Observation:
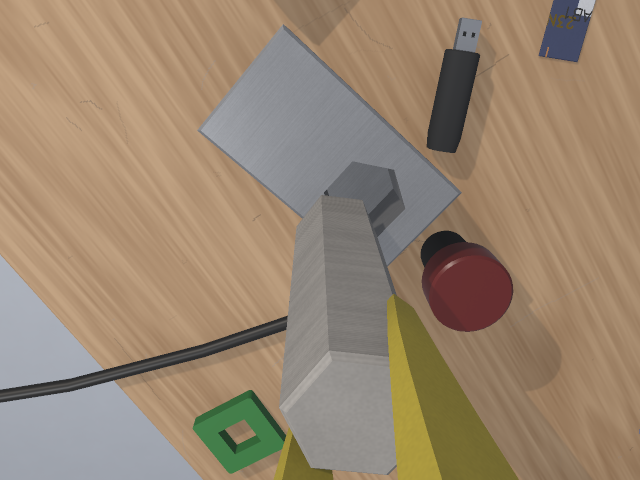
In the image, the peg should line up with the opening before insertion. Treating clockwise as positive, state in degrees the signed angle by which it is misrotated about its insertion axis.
-4.5°

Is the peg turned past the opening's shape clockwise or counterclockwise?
counterclockwise

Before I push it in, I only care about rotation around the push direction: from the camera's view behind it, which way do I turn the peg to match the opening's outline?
Clockwise

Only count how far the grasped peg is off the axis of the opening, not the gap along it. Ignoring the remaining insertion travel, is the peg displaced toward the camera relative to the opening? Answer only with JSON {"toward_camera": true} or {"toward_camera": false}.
{"toward_camera": false}

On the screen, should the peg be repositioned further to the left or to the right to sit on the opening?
It should be repositioned further to the right.

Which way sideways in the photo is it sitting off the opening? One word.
left

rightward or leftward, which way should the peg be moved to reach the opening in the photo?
rightward
